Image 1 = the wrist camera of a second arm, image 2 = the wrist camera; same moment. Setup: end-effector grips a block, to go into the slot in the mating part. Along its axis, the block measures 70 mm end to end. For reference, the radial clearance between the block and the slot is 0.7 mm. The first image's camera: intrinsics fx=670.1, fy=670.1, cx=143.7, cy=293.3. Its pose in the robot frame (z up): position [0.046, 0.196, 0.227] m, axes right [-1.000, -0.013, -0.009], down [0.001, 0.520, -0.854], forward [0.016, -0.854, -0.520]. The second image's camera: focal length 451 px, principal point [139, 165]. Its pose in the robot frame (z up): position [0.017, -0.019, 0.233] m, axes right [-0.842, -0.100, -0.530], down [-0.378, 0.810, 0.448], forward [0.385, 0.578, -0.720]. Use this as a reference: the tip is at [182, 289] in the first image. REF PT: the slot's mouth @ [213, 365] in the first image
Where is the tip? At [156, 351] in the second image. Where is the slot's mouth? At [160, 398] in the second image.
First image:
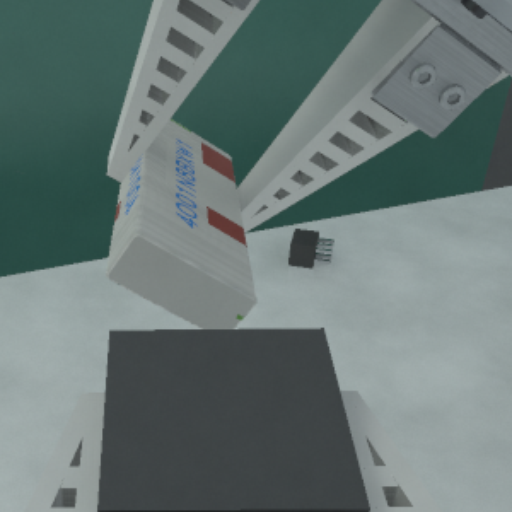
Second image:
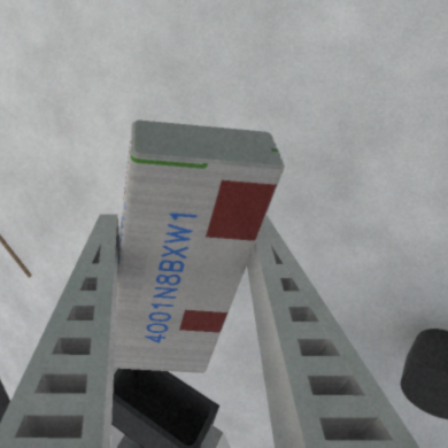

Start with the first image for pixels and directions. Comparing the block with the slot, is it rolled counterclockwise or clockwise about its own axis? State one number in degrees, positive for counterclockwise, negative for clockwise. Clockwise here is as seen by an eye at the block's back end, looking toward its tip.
33
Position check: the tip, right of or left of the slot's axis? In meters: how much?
0.0045 m left
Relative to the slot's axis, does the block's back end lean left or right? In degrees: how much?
1° right
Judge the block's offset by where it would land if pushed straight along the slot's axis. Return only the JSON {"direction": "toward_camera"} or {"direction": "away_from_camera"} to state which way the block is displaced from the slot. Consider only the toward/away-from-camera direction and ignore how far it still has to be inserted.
{"direction": "away_from_camera"}
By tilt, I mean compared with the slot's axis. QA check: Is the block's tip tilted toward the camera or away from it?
The tip is tilted 10° toward the camera.
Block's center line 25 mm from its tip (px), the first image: [181, 225]
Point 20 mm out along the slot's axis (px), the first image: [206, 278]
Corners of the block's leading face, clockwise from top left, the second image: [110, 331], [200, 336], [204, 372], [108, 366]
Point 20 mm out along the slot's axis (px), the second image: [162, 373]
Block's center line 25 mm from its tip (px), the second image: [169, 295]
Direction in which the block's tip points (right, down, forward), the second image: [-0.11, 0.78, 0.61]
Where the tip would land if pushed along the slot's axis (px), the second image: [155, 379]
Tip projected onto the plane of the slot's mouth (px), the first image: [186, 380]
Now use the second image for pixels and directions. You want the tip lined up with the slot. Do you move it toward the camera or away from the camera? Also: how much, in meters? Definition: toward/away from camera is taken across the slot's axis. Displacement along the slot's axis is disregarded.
0.0053 m toward
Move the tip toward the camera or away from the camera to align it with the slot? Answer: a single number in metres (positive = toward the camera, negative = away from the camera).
0.0053
